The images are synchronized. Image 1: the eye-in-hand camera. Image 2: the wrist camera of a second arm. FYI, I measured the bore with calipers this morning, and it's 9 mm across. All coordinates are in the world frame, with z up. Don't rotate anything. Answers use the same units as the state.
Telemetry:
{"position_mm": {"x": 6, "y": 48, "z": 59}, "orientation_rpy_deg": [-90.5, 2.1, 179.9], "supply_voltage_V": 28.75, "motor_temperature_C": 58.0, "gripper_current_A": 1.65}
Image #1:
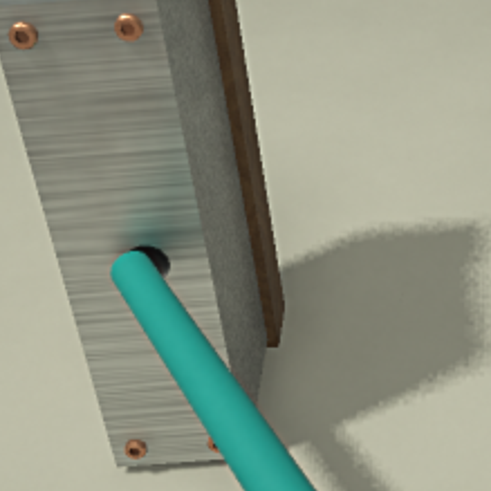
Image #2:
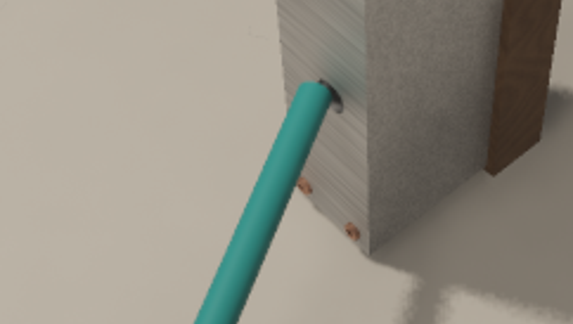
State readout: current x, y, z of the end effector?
{"x": 6, "y": 48, "z": 59}
